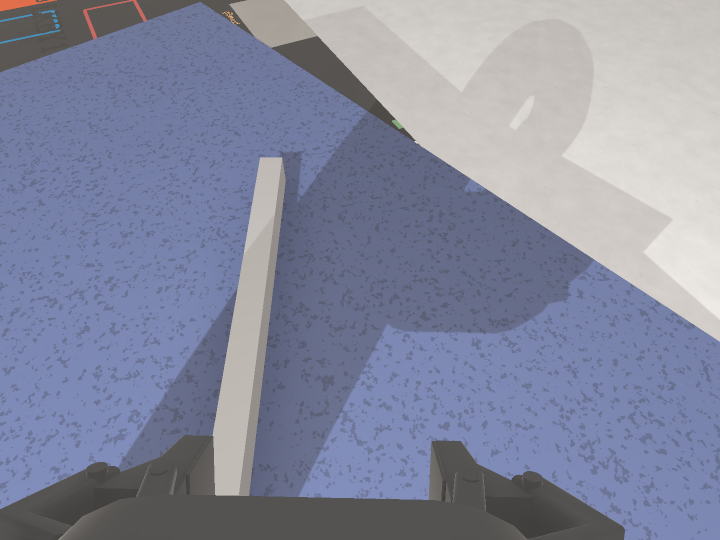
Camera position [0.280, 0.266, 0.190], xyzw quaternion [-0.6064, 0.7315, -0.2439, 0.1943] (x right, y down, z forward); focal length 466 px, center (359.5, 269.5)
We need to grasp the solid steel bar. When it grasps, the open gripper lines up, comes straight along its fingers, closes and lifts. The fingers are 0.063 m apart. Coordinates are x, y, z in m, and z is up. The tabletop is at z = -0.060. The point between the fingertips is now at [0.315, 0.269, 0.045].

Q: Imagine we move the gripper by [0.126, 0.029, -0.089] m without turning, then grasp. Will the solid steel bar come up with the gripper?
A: Yes

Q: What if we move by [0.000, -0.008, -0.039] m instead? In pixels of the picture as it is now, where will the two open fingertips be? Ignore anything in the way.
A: [263, 491] and [437, 495]
